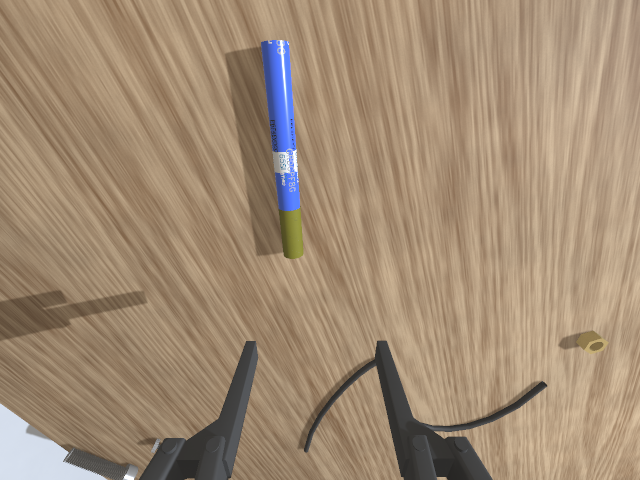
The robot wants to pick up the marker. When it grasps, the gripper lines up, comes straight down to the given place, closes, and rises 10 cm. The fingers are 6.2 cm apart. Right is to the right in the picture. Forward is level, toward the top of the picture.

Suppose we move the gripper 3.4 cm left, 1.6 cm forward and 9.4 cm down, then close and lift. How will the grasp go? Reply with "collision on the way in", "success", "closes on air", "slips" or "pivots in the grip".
success

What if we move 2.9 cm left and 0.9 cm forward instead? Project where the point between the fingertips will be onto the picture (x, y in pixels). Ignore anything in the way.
(258, 337)
